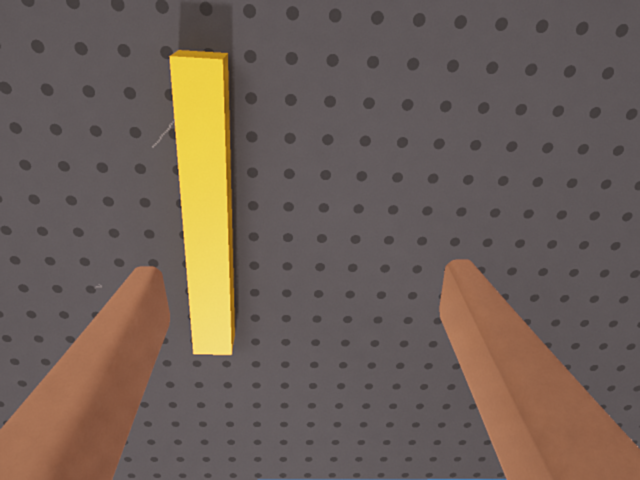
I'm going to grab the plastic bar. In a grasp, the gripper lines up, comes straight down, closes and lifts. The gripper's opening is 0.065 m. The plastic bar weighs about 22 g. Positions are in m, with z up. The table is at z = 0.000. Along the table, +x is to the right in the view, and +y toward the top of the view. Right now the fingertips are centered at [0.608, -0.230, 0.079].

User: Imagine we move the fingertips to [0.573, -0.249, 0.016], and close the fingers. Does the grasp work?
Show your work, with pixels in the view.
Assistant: Open fingertips: [117, 238] and [296, 234]
Their height above the table: 0.016 m
Way in: clear.
Between the pads: nothing. They close 0.003 m short of it.
Answer: No.
